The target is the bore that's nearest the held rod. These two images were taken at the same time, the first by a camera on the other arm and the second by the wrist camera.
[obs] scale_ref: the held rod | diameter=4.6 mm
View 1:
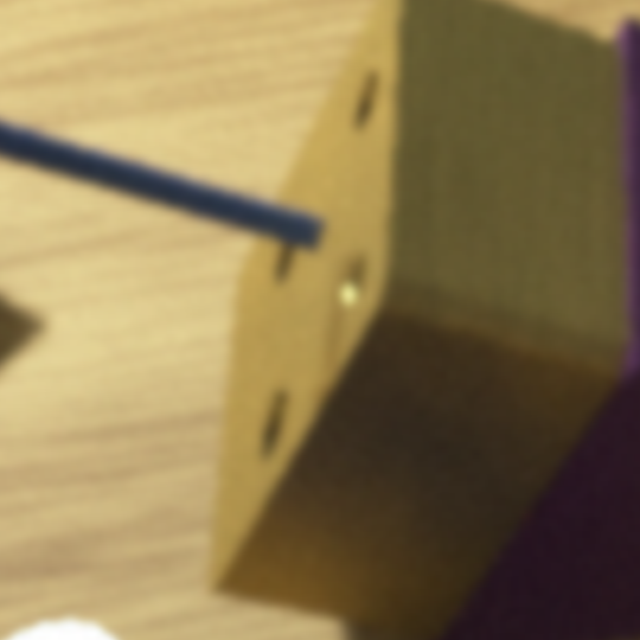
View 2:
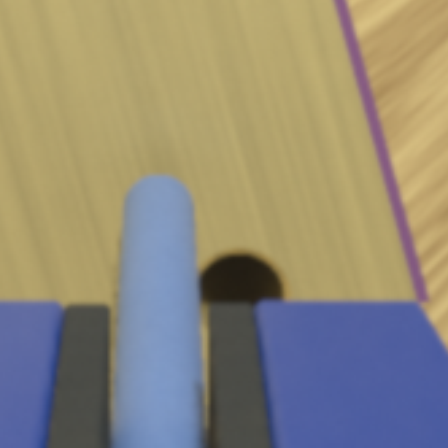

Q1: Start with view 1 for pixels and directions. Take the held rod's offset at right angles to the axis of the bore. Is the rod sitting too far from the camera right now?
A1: Yes
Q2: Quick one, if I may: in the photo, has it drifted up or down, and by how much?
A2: Up, 4 mm
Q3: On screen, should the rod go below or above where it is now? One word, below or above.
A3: below
